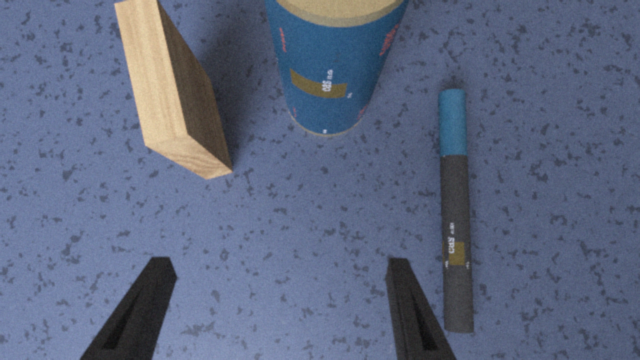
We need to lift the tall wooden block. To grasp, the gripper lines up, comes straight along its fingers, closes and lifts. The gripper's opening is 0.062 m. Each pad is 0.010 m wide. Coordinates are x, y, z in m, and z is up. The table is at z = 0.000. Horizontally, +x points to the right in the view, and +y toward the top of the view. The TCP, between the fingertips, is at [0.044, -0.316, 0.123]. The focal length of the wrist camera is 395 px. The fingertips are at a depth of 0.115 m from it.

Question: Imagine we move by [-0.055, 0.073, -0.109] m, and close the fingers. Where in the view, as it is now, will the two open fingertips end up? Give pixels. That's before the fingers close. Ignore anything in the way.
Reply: [153, 127] and [258, 128]

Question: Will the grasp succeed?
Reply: Yes.

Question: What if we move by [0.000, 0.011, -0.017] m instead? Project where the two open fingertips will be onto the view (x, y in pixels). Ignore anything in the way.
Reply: [193, 229] and [377, 230]

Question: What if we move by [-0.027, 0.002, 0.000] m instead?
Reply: [79, 260] and [293, 261]

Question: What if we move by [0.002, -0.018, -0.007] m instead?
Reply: [186, 326] and [392, 327]

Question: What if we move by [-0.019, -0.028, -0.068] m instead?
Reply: [180, 319] and [318, 320]
